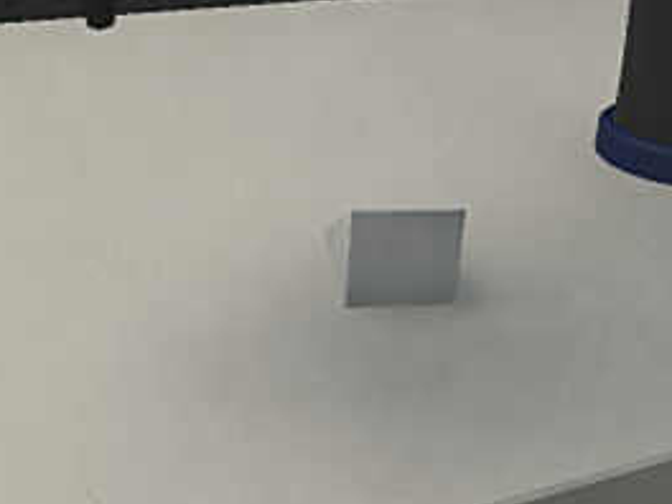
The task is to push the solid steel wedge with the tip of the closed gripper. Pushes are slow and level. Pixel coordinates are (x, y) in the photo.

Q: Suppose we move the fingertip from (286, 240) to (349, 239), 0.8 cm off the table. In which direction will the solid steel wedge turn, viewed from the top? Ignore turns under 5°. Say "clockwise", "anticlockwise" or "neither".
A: clockwise
